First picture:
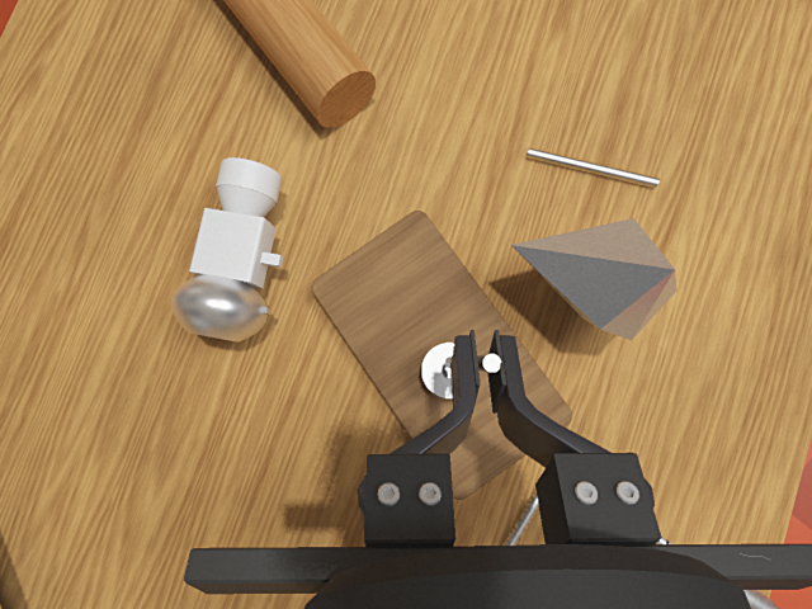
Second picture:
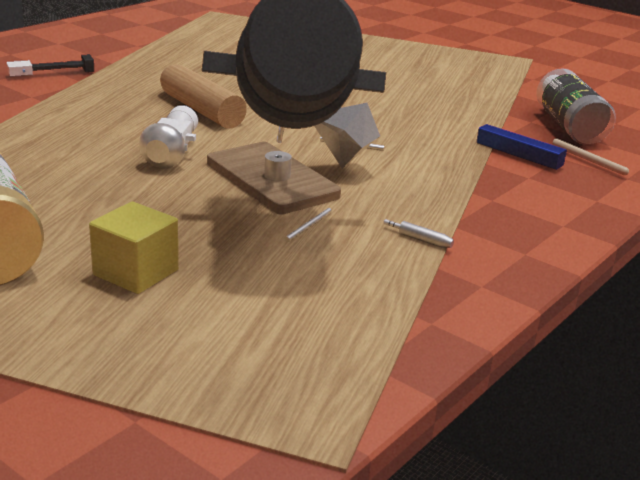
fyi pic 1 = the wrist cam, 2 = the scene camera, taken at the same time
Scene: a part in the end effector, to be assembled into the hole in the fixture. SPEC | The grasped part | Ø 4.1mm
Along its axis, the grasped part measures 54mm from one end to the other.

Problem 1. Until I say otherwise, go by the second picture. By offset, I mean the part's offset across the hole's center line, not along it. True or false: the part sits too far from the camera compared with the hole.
True
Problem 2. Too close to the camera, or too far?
Too far.
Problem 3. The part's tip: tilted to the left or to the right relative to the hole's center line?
left
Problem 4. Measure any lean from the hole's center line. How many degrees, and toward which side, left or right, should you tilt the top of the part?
9 degrees, left
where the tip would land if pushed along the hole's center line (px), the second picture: [278, 154]
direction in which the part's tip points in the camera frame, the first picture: [-0.09, 0.10, 0.99]
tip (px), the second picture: [278, 141]
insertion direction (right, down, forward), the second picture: [-0.06, 0.88, 0.47]
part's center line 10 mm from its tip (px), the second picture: [281, 129]
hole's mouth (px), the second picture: [278, 156]
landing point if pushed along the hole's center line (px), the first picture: [449, 363]
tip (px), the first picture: [450, 362]
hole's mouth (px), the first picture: [449, 370]
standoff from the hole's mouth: 10.4 mm
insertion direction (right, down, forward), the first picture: [0.06, 0.14, 0.99]
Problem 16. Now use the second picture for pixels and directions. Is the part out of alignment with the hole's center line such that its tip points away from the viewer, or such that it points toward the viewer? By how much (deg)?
2° away
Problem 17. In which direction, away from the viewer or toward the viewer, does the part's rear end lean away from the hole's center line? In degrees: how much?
2° toward
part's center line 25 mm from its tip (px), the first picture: [465, 362]
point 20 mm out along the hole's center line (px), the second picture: [279, 130]
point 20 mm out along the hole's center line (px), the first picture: [451, 369]
